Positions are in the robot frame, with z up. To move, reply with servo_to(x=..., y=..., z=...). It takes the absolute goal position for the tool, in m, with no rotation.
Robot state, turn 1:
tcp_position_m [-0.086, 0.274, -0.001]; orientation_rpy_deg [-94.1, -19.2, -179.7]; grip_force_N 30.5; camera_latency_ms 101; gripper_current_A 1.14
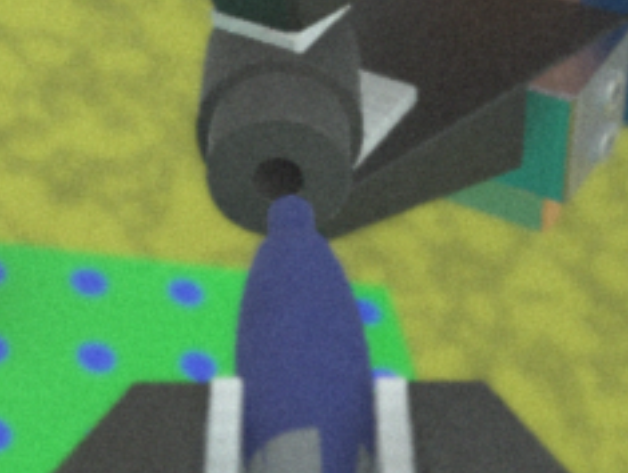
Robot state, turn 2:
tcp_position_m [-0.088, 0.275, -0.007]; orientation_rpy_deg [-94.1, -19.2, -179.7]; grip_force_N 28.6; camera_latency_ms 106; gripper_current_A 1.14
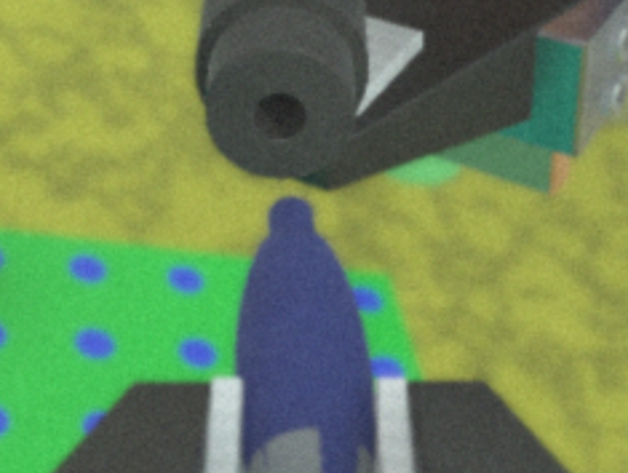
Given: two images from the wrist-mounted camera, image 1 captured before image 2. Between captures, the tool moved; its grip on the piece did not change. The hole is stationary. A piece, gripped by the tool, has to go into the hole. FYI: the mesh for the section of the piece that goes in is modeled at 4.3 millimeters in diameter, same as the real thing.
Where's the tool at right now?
[-0.088, 0.275, -0.007]
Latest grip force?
28.6 N
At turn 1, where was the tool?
[-0.086, 0.274, -0.001]
